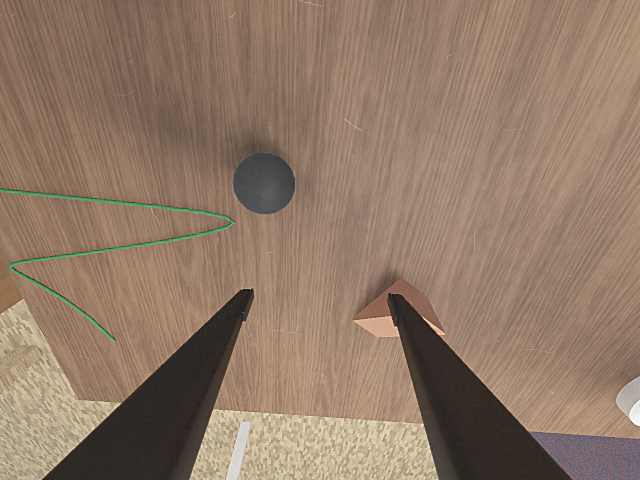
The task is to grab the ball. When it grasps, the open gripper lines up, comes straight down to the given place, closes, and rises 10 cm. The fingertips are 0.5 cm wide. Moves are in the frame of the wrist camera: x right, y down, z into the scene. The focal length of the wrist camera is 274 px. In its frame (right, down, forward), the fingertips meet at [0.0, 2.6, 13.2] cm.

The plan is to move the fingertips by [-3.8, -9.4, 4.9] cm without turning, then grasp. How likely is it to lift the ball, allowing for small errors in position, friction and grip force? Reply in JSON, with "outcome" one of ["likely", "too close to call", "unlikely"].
{"outcome": "unlikely"}

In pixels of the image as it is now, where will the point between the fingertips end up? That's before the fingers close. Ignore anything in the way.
[262, 137]
